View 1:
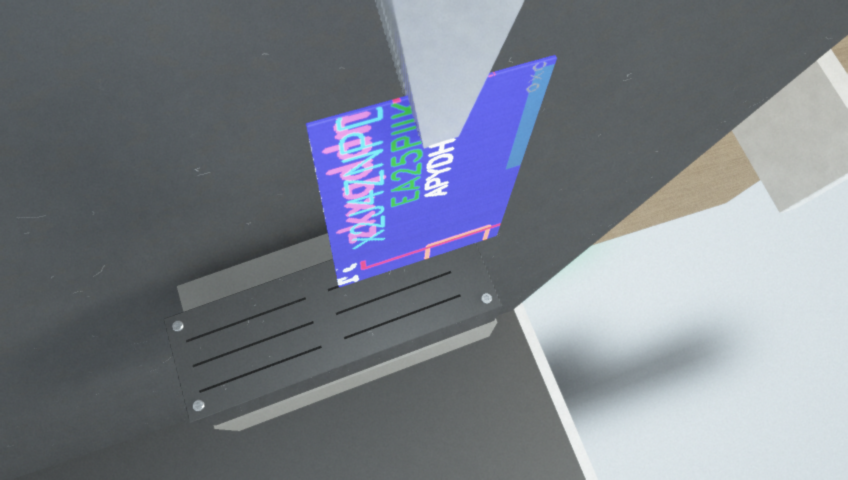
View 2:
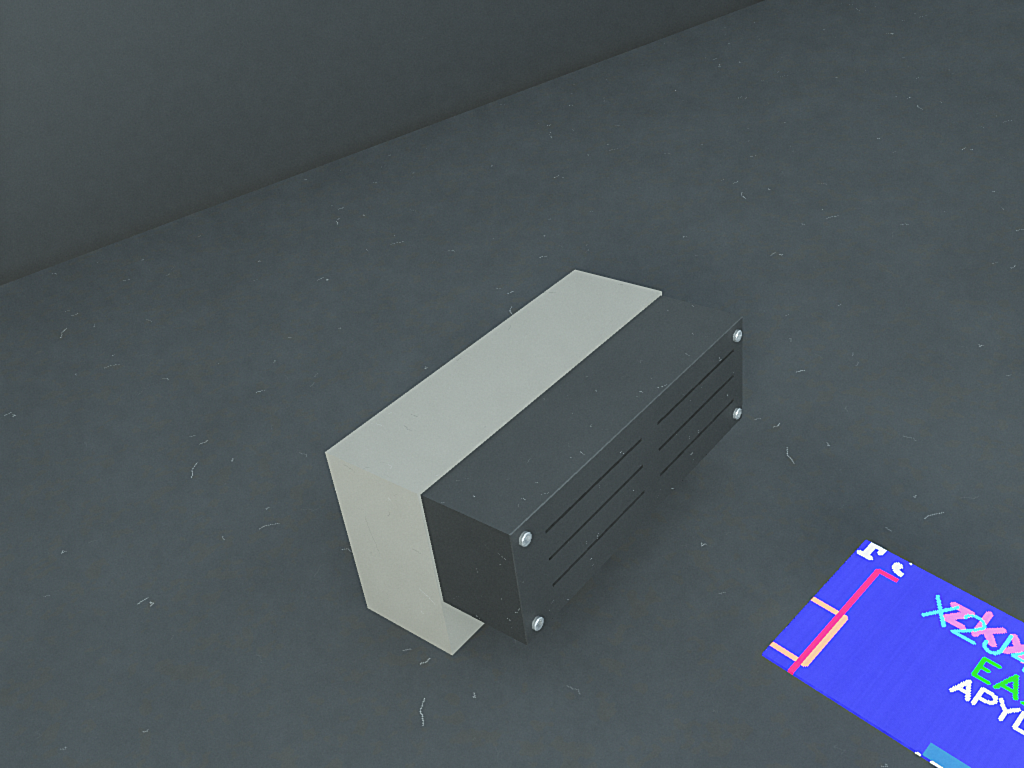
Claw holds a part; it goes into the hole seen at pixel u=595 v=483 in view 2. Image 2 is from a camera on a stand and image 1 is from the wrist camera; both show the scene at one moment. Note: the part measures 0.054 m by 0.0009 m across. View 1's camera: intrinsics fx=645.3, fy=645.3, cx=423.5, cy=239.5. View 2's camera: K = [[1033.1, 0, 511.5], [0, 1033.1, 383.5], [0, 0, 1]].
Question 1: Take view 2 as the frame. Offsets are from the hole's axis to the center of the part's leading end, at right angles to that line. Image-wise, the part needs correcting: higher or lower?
Higher
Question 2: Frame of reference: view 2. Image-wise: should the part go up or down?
Up
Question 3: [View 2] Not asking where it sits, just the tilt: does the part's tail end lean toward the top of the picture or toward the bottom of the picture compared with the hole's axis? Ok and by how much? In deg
8.1° down
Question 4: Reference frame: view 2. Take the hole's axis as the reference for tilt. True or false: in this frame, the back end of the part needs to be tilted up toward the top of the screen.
True
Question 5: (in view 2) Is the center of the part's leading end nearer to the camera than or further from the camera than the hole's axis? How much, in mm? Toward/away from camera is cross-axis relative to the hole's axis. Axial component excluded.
5.7 mm nearer
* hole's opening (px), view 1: (402, 316)
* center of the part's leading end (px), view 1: (419, 259)
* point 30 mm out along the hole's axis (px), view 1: (400, 302)
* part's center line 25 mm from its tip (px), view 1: (422, 224)
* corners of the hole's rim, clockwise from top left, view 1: (345, 336), (457, 294), (458, 297), (346, 338)
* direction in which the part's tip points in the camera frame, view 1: [-0.05, 0.43, 0.90]
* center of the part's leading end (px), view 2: (816, 594)
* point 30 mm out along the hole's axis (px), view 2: (676, 515)
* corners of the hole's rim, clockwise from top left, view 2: (547, 528), (639, 439), (639, 442), (547, 531)
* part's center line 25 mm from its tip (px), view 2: (901, 643)
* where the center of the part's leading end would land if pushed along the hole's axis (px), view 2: (580, 498)
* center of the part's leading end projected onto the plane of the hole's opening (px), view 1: (420, 309)
